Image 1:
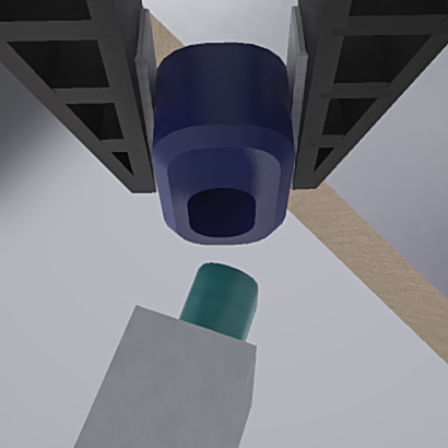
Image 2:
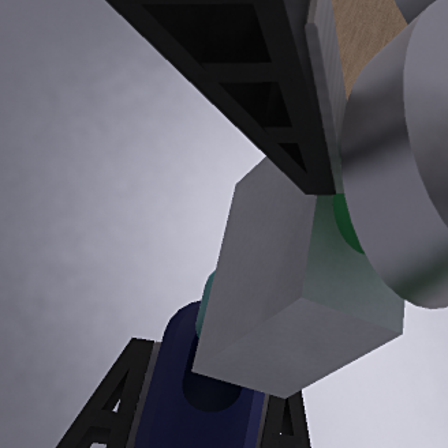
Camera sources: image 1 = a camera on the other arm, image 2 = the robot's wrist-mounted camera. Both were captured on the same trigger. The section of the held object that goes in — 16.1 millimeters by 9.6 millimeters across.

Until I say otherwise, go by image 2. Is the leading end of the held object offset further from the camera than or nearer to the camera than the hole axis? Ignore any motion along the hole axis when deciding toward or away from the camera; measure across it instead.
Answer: Further
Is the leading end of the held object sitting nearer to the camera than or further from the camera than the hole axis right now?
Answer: Further
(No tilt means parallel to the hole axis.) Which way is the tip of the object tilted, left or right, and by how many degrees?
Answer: Left, 20 degrees
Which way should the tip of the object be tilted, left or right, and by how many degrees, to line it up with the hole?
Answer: Right, 20 degrees
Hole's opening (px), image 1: [221, 214]
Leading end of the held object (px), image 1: [229, 285]
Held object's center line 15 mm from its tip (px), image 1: [194, 380]
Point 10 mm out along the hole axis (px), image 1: [223, 276]
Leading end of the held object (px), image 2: [224, 311]
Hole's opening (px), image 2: [216, 365]
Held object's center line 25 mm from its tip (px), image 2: [299, 256]
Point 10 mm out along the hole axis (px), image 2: [223, 342]
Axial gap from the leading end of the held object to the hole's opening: 9.0 mm
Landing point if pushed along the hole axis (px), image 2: [218, 332]
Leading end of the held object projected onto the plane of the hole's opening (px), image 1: [228, 231]
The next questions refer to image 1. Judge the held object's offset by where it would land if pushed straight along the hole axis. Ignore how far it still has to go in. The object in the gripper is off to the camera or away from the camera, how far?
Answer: Away from the camera, 6.1 mm.
